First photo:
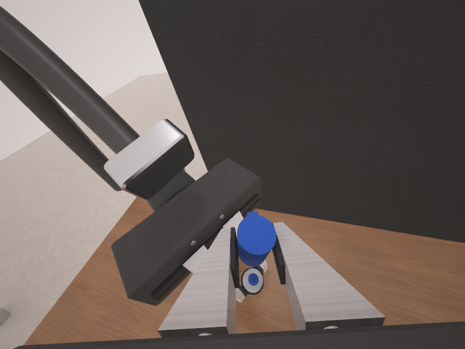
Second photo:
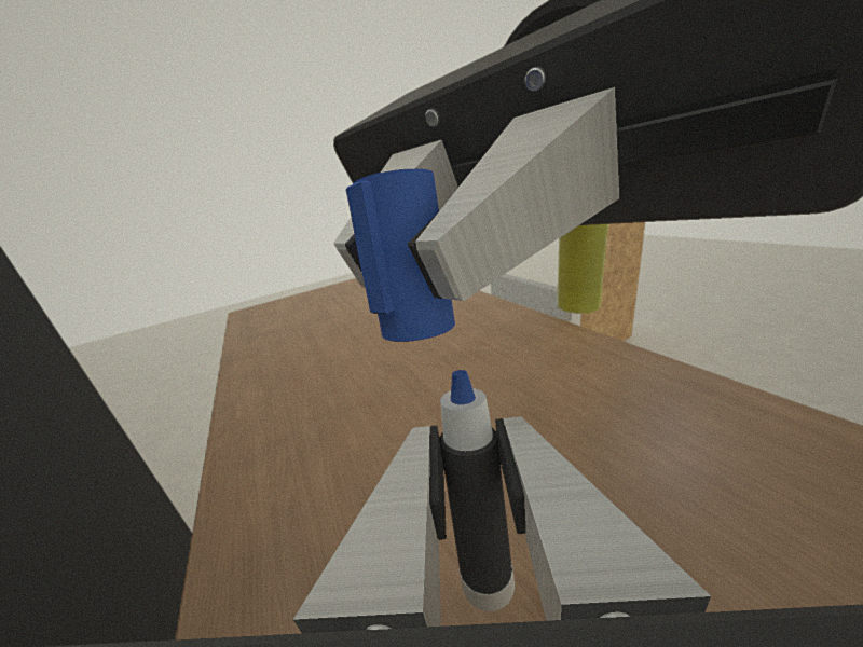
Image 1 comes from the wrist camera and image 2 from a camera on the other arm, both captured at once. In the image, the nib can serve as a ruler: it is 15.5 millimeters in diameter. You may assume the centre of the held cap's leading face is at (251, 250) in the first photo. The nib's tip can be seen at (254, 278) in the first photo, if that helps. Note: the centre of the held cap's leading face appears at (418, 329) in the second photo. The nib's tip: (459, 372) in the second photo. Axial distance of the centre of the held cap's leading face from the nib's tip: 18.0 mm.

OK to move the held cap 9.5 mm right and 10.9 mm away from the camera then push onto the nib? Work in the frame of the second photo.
Yes. It's already straight, so go ahead.
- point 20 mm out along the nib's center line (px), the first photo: (256, 275)
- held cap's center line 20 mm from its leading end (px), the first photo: (254, 242)
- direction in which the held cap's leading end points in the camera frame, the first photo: [0.04, 0.61, 0.79]
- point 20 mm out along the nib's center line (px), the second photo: (450, 308)
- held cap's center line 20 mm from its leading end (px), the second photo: (405, 251)
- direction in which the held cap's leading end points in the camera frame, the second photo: [0.16, 0.97, 0.21]
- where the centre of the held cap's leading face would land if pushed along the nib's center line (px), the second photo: (428, 393)
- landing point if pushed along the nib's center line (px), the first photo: (250, 255)
